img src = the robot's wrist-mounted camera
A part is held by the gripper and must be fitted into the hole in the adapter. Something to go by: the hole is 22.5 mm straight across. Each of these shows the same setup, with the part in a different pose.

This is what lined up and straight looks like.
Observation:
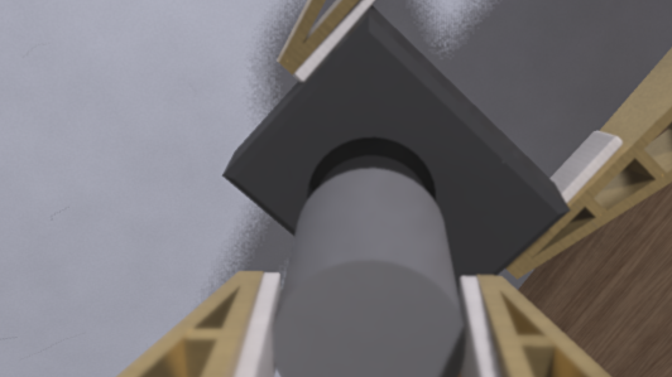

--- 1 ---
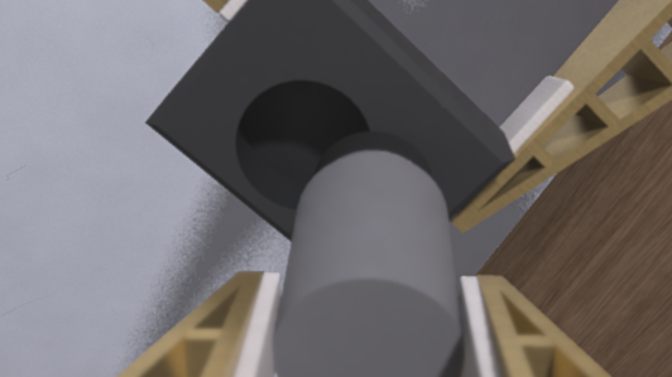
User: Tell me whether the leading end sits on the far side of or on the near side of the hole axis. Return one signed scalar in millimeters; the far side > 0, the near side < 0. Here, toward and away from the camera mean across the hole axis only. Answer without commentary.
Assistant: 5
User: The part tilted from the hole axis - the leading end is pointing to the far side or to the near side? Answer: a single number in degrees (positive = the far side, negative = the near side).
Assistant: -5.8
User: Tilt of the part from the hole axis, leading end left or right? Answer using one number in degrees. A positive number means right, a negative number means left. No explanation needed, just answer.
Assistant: 0.0
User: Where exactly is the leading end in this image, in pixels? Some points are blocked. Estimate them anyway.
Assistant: (373, 183)
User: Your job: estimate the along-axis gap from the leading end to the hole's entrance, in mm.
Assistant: 1 mm

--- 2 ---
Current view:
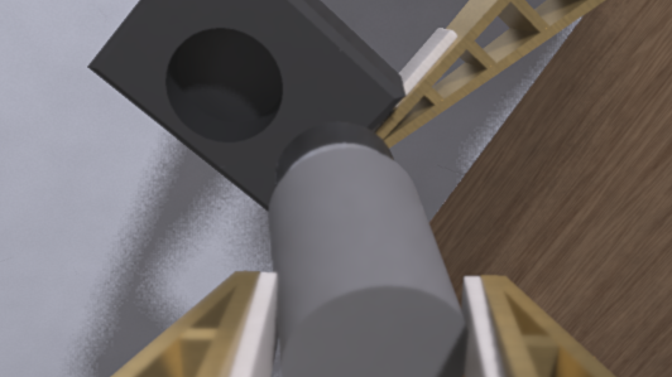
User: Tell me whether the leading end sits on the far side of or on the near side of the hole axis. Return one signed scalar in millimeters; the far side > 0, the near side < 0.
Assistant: 1
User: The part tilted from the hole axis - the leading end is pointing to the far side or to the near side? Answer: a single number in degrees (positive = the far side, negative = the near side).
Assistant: -6.6
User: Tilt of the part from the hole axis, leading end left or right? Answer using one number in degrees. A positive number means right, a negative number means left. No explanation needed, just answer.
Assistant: -8.6
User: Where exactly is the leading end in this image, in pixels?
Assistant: (335, 173)
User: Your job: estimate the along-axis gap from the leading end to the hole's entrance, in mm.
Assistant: 30 mm

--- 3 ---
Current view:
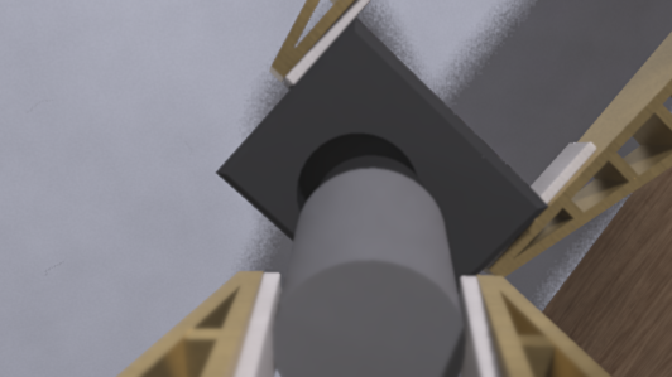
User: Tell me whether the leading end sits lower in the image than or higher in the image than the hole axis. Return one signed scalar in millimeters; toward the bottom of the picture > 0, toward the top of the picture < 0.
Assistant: 0
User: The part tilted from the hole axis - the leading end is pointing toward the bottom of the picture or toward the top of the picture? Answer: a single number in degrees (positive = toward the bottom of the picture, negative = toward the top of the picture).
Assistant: -8.0
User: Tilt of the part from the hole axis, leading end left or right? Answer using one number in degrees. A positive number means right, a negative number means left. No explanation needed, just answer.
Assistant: 0.5
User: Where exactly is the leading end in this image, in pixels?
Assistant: (371, 209)
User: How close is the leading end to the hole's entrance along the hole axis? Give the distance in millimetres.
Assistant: Unclear from nearly end-on: about 8 to 25 mm. A look from the side would settle it.
